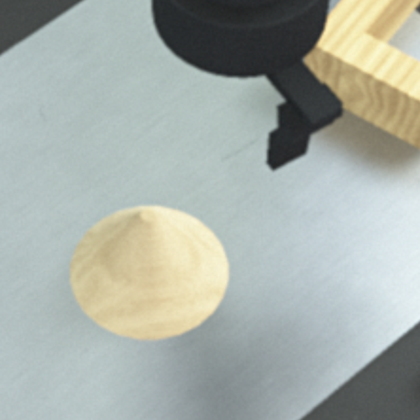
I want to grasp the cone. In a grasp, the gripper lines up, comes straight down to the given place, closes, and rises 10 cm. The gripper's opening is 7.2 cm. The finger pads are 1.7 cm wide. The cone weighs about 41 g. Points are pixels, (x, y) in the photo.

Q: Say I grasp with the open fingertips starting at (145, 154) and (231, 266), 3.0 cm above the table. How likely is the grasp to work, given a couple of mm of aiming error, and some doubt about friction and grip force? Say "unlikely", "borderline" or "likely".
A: unlikely
